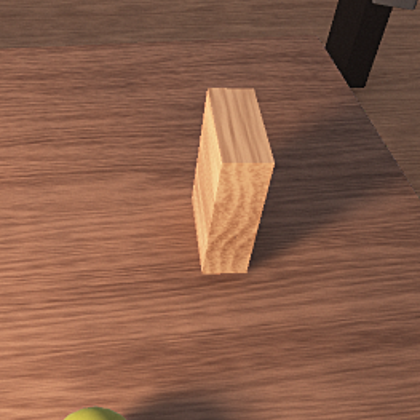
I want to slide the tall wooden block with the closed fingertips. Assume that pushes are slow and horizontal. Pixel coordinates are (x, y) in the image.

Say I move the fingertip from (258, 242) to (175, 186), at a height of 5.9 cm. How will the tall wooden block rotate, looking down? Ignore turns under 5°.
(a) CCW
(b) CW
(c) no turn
b
